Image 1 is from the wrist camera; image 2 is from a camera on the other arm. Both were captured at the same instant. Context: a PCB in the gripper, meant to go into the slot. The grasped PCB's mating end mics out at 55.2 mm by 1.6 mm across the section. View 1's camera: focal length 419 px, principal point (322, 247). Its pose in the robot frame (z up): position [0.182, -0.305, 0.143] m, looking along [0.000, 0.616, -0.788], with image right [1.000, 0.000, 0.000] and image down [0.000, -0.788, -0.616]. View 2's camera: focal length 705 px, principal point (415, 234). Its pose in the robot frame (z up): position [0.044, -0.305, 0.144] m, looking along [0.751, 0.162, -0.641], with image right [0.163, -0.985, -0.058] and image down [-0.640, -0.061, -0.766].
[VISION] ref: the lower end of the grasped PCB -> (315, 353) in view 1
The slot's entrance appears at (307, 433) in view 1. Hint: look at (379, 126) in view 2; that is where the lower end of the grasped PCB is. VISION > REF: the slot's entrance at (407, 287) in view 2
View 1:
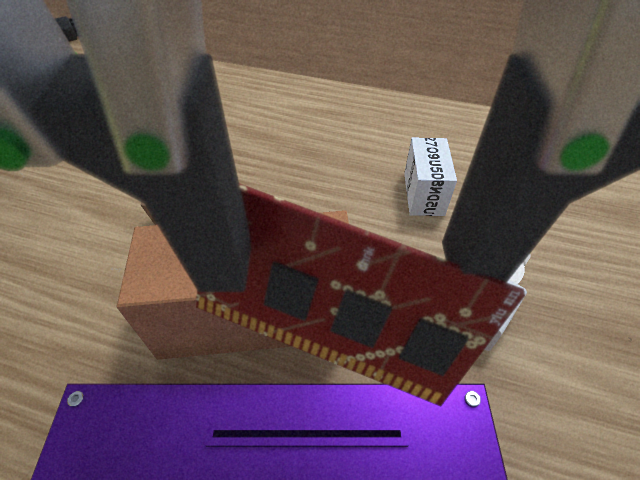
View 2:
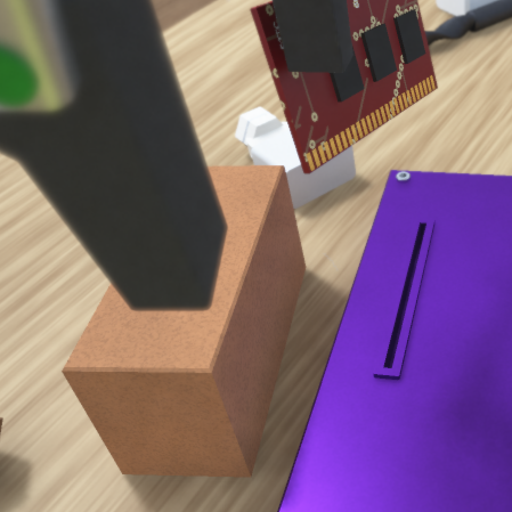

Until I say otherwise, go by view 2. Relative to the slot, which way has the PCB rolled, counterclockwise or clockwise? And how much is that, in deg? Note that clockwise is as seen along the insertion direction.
Clockwise, 19 deg

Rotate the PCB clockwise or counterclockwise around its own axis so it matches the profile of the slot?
Counterclockwise

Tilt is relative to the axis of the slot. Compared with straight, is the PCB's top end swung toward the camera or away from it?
The top end is swung away from the camera.

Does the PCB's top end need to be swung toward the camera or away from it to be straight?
The top end needs to be swung toward the camera.

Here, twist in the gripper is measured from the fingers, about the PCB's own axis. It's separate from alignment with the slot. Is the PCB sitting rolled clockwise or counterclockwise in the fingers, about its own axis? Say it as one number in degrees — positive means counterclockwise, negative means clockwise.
-17

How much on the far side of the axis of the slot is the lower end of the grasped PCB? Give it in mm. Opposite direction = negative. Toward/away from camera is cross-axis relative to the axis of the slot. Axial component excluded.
+4.1

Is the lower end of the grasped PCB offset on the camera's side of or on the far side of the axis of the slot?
Far side

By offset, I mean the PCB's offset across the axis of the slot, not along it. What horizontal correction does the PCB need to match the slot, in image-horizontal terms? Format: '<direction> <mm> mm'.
right 3.1 mm

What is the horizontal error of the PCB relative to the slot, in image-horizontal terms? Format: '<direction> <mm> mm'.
left 3.1 mm
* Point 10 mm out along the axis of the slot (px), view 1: (305, 424)
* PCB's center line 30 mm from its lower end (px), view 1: (354, 245)
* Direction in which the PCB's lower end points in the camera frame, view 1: [-0.23, 0.76, 0.61]
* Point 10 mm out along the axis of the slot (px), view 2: (404, 259)
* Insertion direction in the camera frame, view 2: [0.06, 0.77, 0.64]
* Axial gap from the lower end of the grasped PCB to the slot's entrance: 48.4 mm
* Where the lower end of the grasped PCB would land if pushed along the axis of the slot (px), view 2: (395, 278)
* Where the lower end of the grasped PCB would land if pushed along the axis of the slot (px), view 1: (317, 419)

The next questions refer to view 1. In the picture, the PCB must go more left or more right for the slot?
More left

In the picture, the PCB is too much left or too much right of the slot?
Too much right
